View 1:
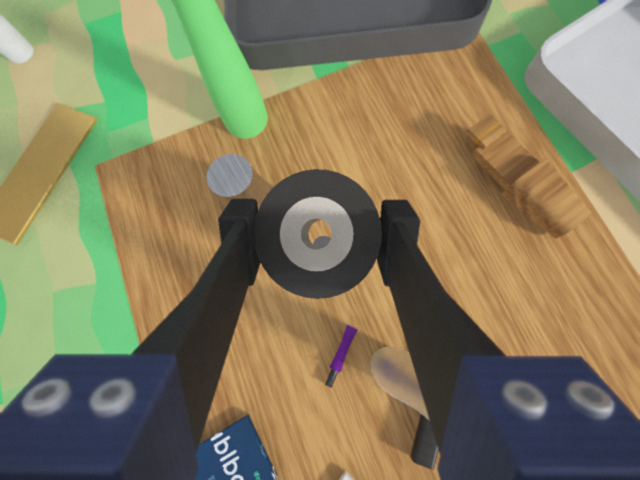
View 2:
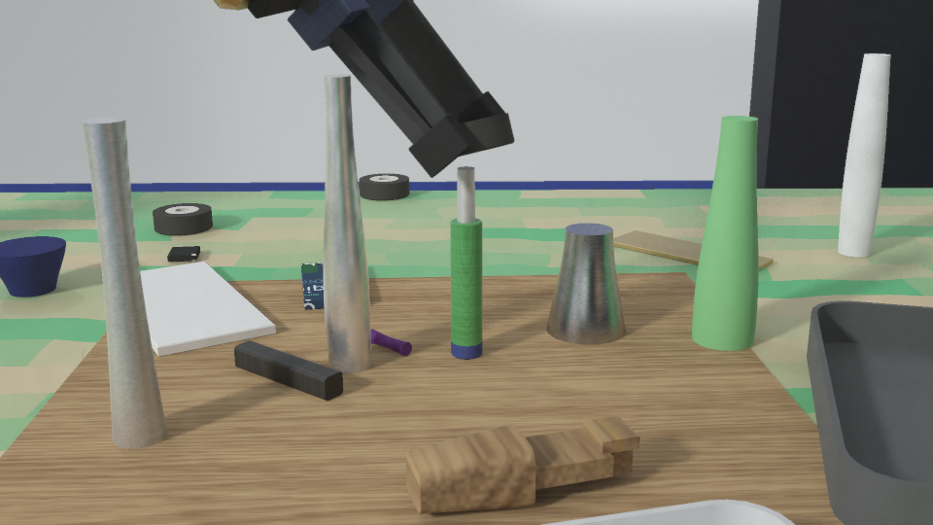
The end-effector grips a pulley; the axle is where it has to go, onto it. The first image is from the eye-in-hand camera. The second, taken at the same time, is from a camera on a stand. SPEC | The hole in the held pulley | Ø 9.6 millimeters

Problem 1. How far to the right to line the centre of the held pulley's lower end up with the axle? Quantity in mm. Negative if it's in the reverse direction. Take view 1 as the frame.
0

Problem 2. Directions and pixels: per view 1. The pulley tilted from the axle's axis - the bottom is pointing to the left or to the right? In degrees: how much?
5.0 deg right

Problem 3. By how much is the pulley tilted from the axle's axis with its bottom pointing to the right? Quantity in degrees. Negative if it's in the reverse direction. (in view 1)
5.0

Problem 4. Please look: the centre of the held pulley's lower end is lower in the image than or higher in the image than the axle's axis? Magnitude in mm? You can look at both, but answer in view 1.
3 mm higher

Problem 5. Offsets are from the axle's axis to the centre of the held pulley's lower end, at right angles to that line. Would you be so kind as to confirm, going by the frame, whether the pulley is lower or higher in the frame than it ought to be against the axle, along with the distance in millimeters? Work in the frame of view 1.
Higher, 3 mm

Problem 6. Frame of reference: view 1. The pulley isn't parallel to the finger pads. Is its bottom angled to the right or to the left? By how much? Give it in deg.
8.7 deg right

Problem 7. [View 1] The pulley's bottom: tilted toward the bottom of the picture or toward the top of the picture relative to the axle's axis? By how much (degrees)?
15.9 deg up

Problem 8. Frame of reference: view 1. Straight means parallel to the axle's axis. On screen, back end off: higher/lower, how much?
Lower, 15.9°
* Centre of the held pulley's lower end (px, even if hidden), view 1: (322, 234)
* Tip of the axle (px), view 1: (323, 246)
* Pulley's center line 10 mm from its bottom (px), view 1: (317, 234)
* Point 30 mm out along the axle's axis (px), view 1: (317, 220)
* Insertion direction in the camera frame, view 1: [0.06, 0.26, 0.96]
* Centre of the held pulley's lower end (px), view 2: (471, 153)
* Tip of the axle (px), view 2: (466, 168)
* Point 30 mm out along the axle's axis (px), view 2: (465, 101)
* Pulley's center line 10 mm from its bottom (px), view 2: (466, 131)
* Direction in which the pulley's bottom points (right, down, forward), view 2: [0.23, 0.97, 0.12]
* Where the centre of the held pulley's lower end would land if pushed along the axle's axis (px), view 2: (471, 168)
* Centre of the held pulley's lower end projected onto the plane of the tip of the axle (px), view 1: (323, 239)
